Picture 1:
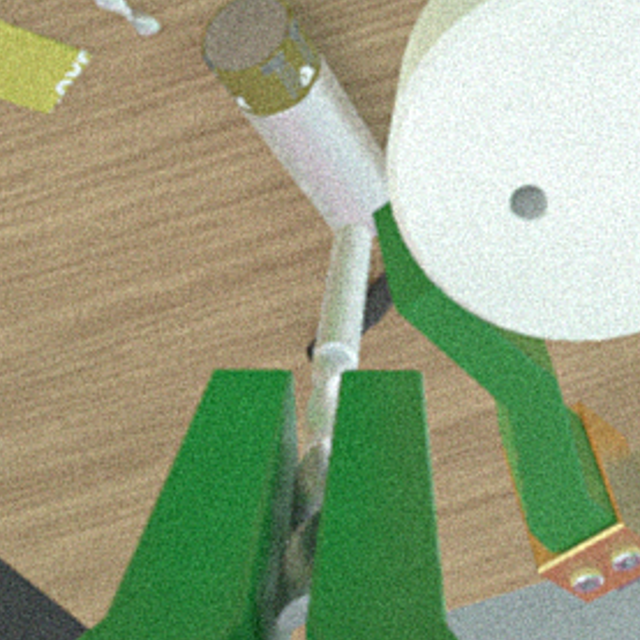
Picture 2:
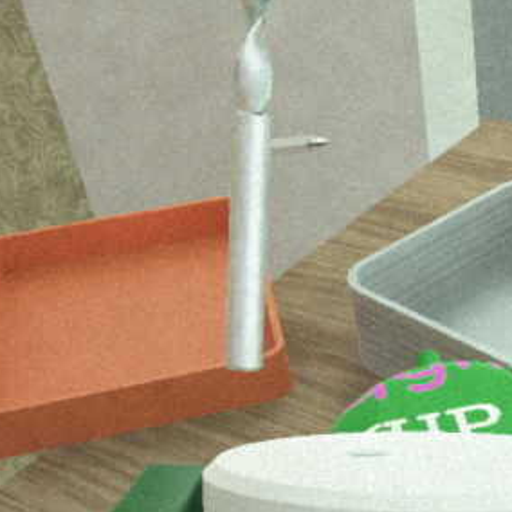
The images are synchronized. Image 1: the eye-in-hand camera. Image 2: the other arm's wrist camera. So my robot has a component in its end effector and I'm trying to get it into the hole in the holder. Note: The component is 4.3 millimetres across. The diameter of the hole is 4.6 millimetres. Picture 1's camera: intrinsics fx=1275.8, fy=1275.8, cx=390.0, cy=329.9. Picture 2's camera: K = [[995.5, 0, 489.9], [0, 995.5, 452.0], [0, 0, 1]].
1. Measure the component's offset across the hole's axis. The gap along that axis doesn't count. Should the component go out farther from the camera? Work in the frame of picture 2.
No
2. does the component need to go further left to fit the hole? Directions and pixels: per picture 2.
no
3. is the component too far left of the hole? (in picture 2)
yes
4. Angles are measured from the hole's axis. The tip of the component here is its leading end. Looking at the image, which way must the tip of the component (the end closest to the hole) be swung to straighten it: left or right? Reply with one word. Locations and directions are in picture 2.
right
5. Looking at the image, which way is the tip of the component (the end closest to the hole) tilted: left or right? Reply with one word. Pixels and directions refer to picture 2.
left
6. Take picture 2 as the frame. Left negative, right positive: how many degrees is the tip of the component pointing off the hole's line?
-2.7°
